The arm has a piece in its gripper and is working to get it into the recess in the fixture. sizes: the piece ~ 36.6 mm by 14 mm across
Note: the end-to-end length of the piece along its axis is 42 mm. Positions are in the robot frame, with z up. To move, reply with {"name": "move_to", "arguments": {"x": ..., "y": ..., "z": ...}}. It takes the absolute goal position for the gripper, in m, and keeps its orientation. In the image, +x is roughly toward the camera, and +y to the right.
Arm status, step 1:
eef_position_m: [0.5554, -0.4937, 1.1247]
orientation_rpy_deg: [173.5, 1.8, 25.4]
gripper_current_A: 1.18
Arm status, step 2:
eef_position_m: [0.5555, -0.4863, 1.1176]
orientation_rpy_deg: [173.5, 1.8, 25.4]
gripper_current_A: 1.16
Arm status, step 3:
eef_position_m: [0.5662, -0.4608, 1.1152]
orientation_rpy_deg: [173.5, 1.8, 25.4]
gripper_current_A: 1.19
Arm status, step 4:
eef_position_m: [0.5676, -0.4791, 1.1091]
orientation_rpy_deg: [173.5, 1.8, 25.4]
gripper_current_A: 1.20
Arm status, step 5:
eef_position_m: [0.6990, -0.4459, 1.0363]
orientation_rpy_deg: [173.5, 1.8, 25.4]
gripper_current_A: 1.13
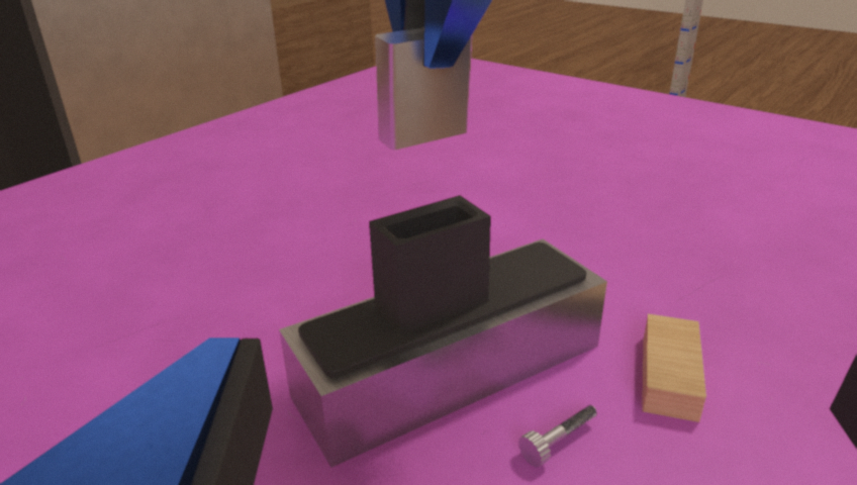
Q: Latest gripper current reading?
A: 1.13 A

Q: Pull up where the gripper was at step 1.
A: [0.5554, -0.4937, 1.1247]

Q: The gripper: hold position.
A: {"name": "move_to", "arguments": {"x": 0.6990, "y": -0.4459, "z": 1.0363}}

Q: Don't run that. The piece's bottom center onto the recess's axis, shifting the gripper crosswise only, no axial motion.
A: {"name": "move_to", "arguments": {"x": 0.7025, "y": -0.4441, "z": 1.0363}}
